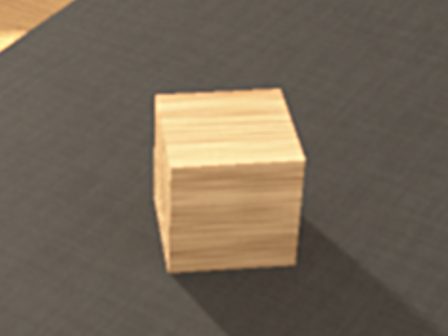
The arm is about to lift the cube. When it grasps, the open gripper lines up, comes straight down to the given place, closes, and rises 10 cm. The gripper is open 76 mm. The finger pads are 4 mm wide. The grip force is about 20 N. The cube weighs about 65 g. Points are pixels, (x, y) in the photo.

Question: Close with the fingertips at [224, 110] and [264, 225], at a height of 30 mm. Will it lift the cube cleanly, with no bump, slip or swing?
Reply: Yes
